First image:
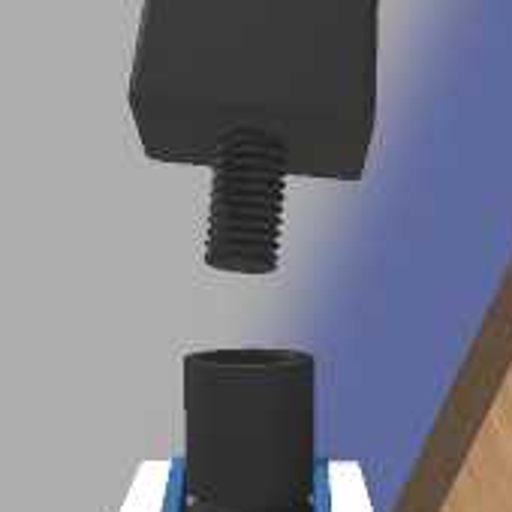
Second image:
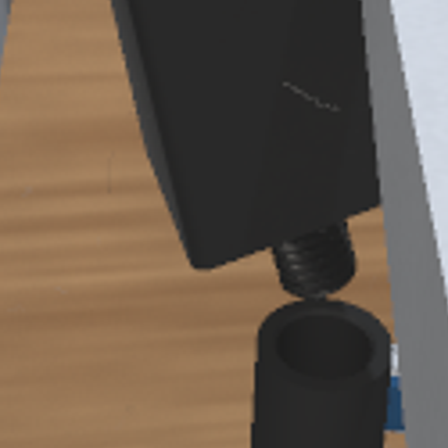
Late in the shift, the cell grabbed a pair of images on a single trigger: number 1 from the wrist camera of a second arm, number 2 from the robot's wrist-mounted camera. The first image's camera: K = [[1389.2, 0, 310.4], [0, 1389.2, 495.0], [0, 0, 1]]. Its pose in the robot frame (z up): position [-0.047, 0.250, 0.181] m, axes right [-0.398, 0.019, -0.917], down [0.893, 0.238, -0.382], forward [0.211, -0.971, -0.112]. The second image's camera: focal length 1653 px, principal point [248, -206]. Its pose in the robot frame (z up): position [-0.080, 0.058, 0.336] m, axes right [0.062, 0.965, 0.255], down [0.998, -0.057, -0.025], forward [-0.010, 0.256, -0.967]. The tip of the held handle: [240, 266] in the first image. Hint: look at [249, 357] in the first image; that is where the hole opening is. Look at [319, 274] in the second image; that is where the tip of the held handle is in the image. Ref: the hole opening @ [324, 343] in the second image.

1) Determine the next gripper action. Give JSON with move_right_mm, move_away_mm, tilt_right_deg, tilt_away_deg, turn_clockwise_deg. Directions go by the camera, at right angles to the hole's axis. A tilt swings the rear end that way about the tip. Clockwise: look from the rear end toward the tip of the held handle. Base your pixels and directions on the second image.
{"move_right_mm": 1.1, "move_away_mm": 1.3, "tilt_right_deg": 17, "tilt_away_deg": 0, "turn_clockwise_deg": 0}
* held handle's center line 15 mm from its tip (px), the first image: [254, 124]
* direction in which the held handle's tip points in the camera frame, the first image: [-0.09, 0.99, -0.04]
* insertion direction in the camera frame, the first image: [0.00, 0.97, 0.24]
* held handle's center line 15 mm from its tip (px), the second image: [283, 146]
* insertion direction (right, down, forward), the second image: [-0.05, 0.93, 0.38]
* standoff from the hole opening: 9.3 mm
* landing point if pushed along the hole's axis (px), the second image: [313, 350]
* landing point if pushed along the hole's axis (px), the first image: [241, 355]
